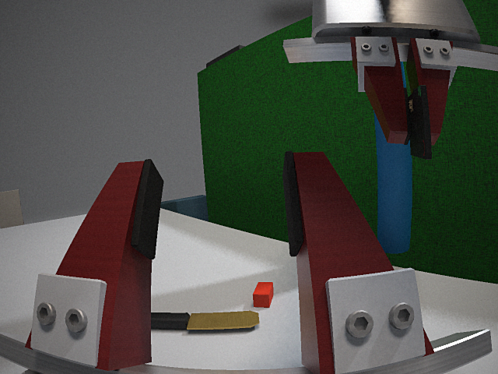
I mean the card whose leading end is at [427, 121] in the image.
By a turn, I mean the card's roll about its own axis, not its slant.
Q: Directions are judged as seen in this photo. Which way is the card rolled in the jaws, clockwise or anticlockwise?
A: Anticlockwise
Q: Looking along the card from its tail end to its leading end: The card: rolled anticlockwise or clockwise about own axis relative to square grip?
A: Clockwise
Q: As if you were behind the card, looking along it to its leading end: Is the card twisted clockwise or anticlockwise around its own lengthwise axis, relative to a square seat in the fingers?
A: Clockwise
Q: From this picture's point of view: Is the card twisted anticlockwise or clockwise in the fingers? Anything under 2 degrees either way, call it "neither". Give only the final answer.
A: Anticlockwise
